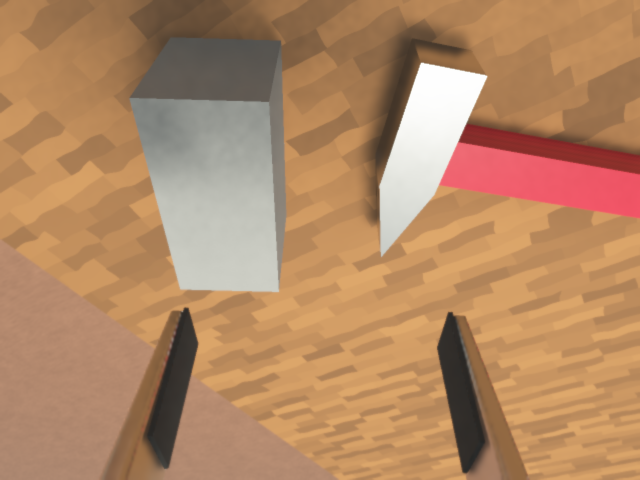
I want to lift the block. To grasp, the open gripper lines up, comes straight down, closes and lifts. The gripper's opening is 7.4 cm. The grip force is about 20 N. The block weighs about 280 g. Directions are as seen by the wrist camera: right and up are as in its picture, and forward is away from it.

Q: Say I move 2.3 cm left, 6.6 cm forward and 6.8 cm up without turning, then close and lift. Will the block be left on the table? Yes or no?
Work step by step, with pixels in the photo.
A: Open fingertips: [181, 143] and [349, 146]
Their height above the table: 3.7 cm
Way in: a finger hits the block at [160, 155].
Answer: Yes

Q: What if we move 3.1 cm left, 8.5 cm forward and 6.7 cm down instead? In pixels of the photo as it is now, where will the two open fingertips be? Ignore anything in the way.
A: [178, 432] and [332, 435]

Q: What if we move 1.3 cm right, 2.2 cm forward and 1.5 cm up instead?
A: [247, 270] and [462, 273]
